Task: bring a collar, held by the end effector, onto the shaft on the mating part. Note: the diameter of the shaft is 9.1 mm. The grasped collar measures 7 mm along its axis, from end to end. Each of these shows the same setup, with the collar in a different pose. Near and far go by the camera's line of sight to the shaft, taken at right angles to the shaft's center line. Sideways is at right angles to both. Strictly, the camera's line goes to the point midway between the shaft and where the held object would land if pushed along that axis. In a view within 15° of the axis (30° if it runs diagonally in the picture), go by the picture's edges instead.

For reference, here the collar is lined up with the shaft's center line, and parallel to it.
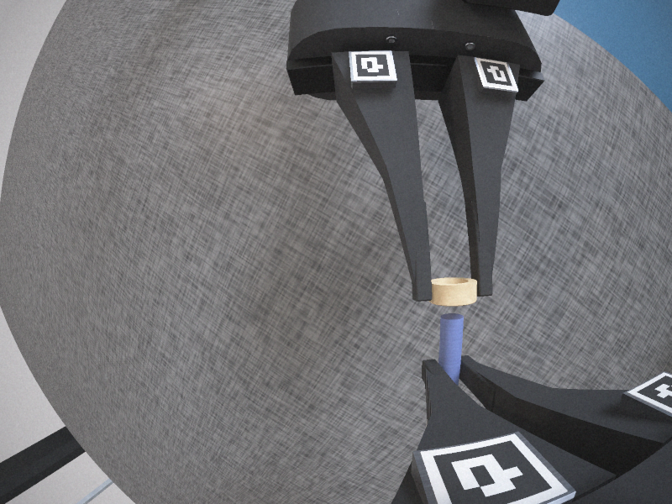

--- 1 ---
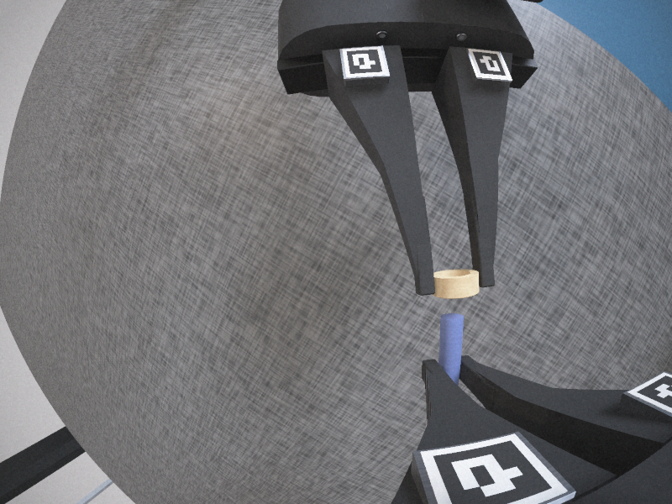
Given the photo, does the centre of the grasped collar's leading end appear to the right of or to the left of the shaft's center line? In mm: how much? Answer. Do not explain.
1.1 mm right
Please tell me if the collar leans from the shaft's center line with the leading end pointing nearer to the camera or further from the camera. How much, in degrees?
3° further
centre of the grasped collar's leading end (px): [455, 292]
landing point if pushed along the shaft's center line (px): [454, 315]
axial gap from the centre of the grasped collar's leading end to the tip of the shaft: 8.9 mm

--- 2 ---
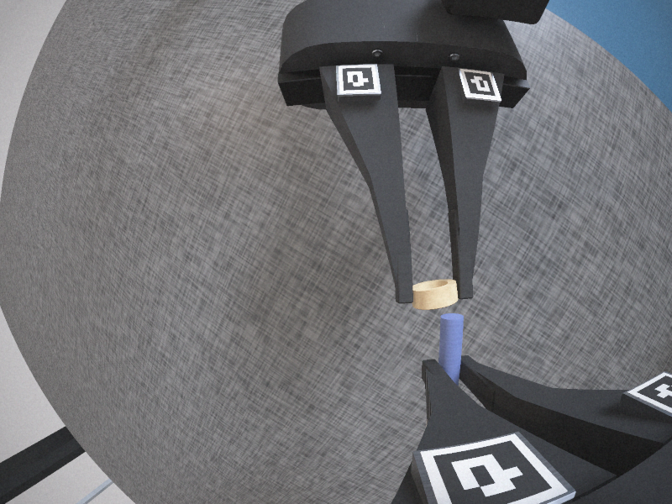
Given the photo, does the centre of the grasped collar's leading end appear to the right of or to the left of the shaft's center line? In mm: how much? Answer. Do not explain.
6.8 mm left
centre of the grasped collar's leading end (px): [435, 302]
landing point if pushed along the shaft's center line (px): [435, 312]
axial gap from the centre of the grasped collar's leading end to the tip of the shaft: 4.2 mm

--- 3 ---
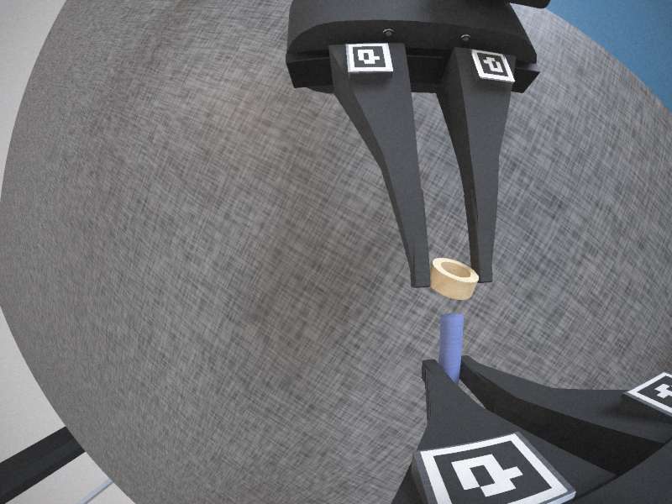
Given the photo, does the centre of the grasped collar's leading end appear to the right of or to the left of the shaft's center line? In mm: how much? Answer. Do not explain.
1.3 mm left
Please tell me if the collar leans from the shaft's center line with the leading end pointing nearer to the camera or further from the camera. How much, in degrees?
15° further
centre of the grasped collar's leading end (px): [449, 286]
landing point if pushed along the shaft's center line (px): [448, 315]
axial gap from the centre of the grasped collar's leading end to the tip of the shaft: 11.5 mm

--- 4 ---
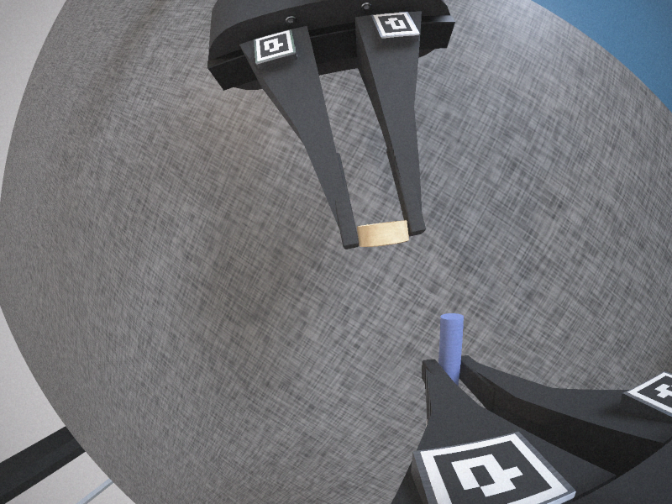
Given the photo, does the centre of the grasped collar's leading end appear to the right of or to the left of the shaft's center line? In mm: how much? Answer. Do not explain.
25.6 mm left
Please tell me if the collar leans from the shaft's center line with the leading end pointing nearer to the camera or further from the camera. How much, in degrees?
4° further
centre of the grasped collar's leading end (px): [384, 243]
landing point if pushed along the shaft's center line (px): [386, 318]
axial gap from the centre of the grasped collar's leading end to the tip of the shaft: 28.9 mm

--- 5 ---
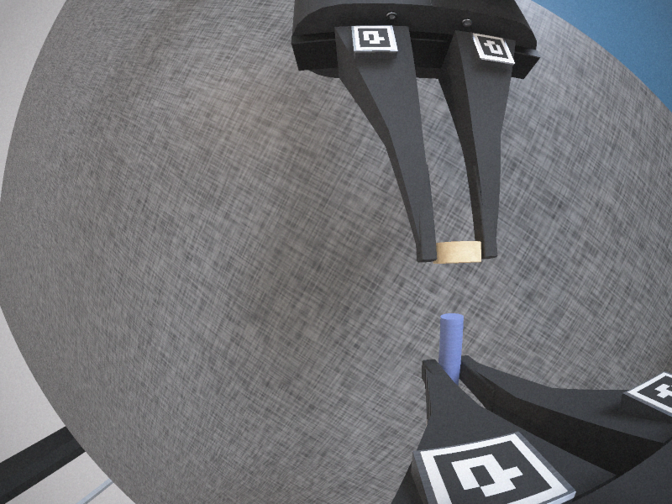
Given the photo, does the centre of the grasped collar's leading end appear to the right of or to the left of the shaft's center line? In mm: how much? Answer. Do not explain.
1.8 mm right
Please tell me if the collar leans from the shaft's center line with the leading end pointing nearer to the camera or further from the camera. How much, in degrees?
5° nearer
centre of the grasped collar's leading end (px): [457, 263]
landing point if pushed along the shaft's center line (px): [456, 316]
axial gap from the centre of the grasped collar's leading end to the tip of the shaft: 20.5 mm

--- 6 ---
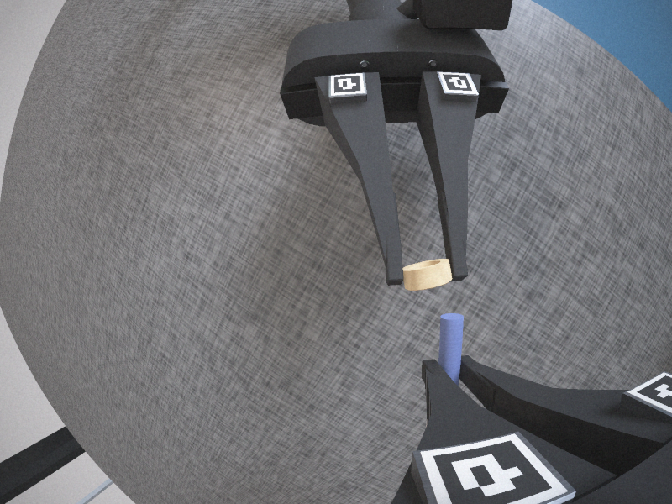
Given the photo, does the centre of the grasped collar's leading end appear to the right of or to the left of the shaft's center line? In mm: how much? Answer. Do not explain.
9.3 mm left
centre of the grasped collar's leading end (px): [428, 283]
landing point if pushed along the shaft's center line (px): [428, 316]
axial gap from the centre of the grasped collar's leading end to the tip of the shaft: 12.9 mm

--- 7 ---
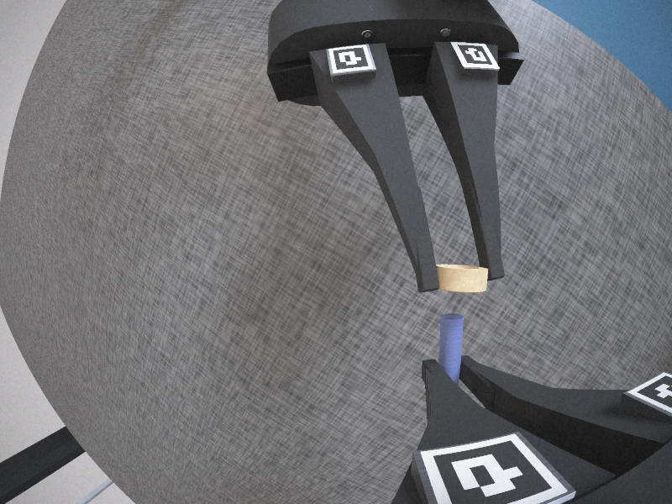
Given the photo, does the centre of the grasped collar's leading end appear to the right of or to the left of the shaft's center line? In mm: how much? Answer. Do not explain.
2.8 mm right
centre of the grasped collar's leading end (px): [460, 288]
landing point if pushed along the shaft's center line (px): [459, 322]
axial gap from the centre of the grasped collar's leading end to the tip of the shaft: 12.5 mm
